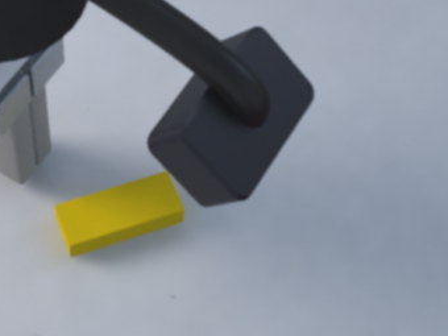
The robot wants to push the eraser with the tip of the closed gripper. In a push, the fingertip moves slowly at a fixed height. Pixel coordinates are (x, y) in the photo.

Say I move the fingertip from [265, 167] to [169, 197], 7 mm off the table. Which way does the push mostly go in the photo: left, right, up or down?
left

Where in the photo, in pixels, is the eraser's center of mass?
[119, 213]

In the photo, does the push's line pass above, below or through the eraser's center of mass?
Through it

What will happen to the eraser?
It slides along with almost no turn.
